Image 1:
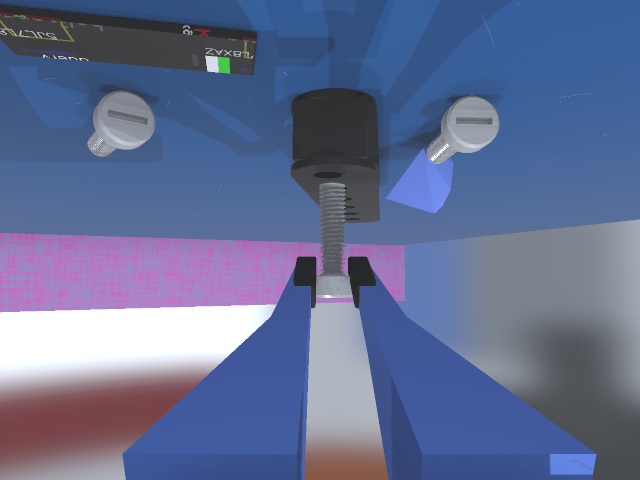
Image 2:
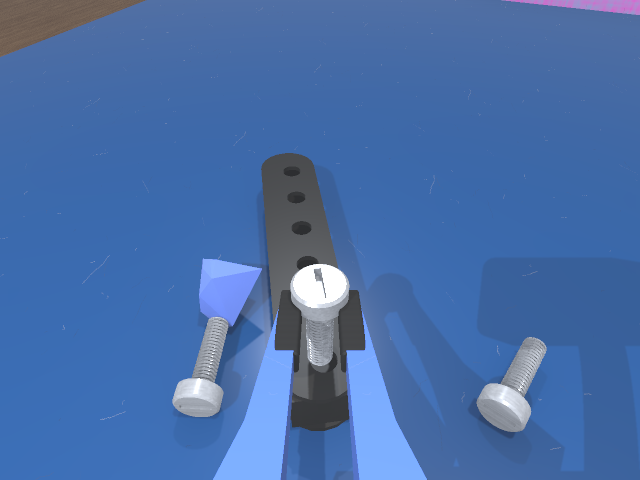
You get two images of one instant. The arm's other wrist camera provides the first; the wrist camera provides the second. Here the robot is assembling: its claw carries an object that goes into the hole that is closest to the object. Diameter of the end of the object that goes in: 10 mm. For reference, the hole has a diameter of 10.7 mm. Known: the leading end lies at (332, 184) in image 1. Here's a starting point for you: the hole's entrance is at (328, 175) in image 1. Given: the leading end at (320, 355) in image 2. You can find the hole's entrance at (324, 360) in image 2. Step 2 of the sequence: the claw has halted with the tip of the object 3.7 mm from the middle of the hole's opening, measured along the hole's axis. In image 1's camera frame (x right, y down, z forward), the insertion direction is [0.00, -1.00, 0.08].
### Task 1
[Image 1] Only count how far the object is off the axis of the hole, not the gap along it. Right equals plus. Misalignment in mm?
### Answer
1.5 mm

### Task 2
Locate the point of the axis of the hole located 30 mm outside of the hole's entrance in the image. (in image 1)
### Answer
(328, 255)

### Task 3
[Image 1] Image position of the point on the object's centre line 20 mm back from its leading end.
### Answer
(332, 238)

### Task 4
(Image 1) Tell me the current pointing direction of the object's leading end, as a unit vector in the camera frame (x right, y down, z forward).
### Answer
[0.00, -1.00, 0.06]

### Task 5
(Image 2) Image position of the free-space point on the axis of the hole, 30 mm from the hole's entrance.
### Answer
(324, 312)

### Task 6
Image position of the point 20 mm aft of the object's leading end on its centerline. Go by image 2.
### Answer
(320, 323)

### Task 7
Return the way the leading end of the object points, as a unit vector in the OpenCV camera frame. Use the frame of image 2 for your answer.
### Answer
[0.00, 0.74, 0.67]

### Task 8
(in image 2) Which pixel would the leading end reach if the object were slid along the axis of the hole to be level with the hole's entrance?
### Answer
(320, 360)

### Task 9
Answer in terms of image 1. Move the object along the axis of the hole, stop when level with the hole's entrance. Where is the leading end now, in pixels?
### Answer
(332, 175)

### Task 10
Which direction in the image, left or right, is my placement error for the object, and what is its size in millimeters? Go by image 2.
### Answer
Left, 1.5 mm

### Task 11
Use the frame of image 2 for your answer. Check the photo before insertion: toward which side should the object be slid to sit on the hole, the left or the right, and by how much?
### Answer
The right, 1.5 mm
